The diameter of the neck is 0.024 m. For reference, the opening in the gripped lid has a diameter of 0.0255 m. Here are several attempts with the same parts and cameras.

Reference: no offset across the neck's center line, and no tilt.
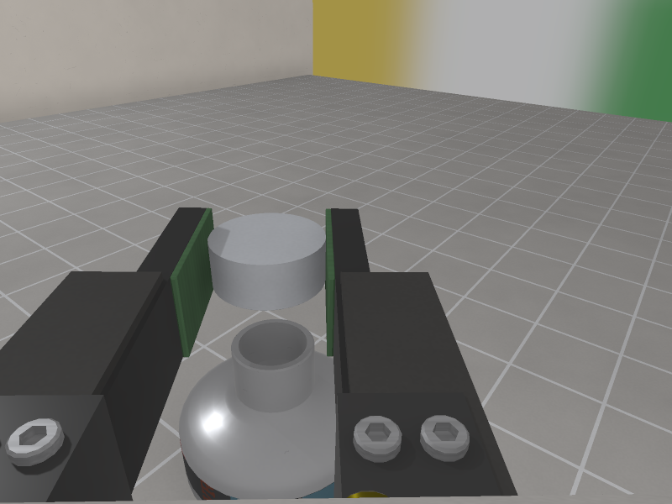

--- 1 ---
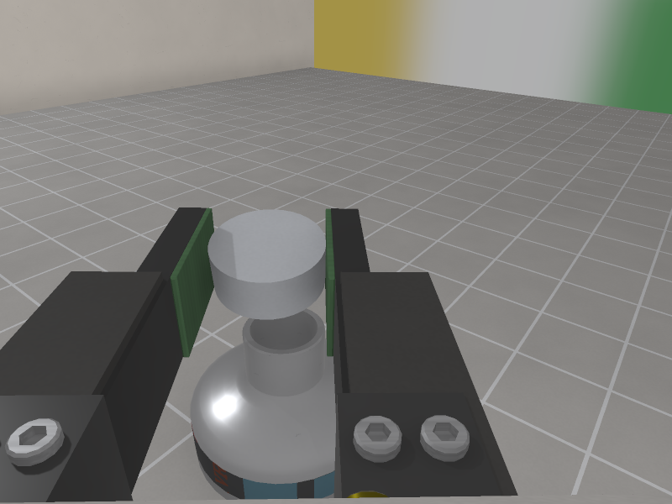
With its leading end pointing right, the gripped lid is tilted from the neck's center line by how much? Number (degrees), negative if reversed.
1
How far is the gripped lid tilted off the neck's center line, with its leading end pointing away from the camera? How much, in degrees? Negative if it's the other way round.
11
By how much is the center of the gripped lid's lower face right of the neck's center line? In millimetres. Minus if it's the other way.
-3.1
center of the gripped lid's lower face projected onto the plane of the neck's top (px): (273, 329)
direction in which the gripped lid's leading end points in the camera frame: [-0.03, 0.77, 0.64]

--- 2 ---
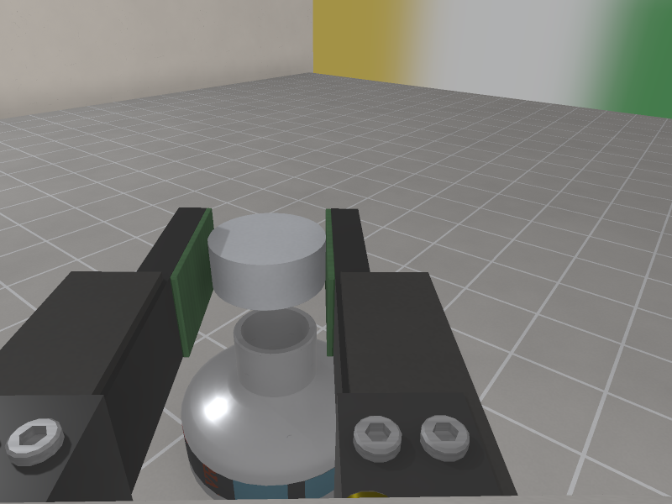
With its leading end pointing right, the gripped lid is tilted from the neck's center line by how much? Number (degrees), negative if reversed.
0
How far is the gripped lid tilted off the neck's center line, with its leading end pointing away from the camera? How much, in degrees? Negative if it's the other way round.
0
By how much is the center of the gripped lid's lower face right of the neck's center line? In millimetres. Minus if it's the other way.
-0.9
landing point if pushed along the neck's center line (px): (272, 332)
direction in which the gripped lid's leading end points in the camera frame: [-0.02, 0.88, 0.47]
